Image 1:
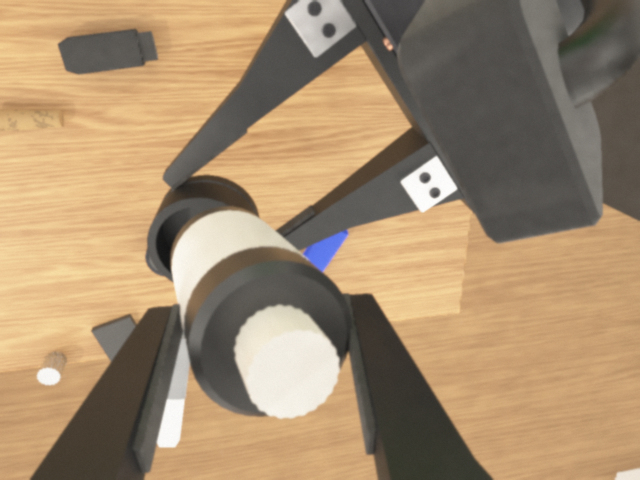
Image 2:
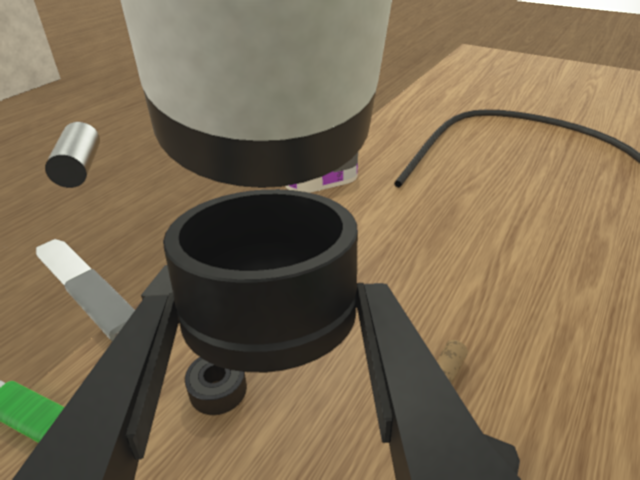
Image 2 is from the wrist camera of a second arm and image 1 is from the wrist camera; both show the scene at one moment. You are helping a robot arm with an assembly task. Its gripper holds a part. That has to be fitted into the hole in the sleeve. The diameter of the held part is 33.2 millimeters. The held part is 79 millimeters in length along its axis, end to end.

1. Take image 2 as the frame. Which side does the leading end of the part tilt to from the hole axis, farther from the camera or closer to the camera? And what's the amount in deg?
farther, 22°

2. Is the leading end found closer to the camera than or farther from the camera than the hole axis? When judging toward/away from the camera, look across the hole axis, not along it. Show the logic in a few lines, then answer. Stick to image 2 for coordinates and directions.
Image 2: leading end at [263, 122], hole at [261, 226]
Image 1: leading end at [224, 256], hole at [203, 247]
Let g be the gap along the axis, d the offset away from image 2's camera, and s the offset to the right in image 2
s ≈ 2.0 mm
In image 2 it looks 16.3 mm out along the axis: 0.89 g + 0.46 d = 16.3
In image 1 it looks 7.2 mm across the axis (right is positive): -0.52 d - 0.85 s = 7.2
Solving: g = 27.2 mm, d = -17.1 mm
Answer: closer

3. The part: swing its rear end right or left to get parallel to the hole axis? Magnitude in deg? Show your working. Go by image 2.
Leading end at [263, 122]
10 mm back along its center line: [261, 65]
If it were straight, that would be at [258, 55]
The difference has a component of 2.3 px right
At about 6.93 px/mm, that's 2.3 / 6.93 = 0.3 mm
Its rear end leans asin(0.3 / 10) = 2° that way, so its leading end points left
Answer: left, 2°
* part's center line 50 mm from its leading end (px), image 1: [258, 314]
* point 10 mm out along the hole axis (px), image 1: [199, 262]
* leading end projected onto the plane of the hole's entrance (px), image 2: [275, 268]
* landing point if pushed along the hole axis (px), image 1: [231, 217]

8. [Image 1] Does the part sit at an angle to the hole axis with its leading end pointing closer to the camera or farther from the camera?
farther

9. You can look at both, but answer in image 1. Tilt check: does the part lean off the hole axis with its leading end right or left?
left
